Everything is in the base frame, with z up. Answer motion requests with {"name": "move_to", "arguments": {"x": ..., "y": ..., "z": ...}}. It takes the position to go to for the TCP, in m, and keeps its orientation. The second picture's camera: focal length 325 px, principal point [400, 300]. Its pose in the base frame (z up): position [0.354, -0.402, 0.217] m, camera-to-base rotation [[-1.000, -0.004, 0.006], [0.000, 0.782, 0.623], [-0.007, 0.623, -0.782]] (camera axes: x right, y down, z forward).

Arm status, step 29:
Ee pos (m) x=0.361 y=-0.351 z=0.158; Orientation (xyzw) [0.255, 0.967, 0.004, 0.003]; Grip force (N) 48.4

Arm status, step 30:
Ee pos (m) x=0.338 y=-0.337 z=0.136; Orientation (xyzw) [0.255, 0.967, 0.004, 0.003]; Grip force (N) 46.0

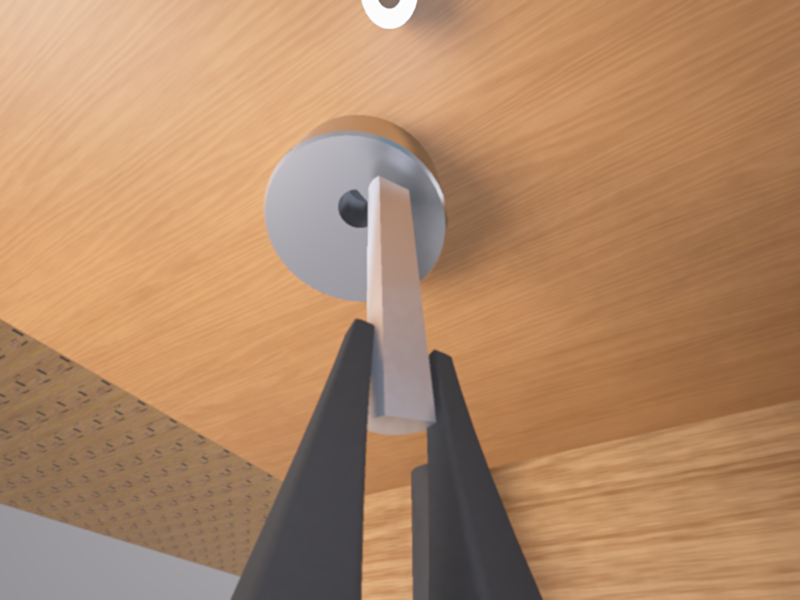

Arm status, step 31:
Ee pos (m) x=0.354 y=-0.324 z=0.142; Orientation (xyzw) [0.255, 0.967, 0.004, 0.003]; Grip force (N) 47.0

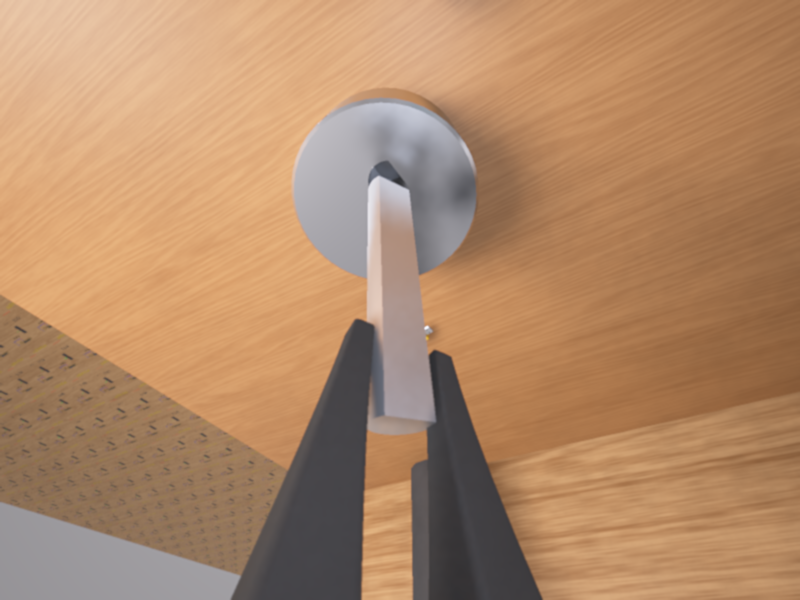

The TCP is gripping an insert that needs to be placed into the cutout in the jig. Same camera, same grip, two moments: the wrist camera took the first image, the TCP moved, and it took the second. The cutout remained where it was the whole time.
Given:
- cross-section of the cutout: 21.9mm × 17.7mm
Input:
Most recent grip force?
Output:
47.0 N

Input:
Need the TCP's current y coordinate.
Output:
-0.324 m

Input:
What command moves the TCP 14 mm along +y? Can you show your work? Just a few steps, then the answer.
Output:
Now at x=0.354 y=-0.324 z=0.142
Move by x=0.000 y=0.014 z=0.000
x: 0.354 + 0.000 = 0.354
y: -0.324 + 0.014 = -0.310
z: 0.142 + 0.000 = 0.142
Answer: {"name": "move_to", "arguments": {"x": 0.354, "y": -0.310, "z": 0.142}}

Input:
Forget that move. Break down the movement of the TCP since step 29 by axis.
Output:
x=-0.007 y=0.027 z=-0.016
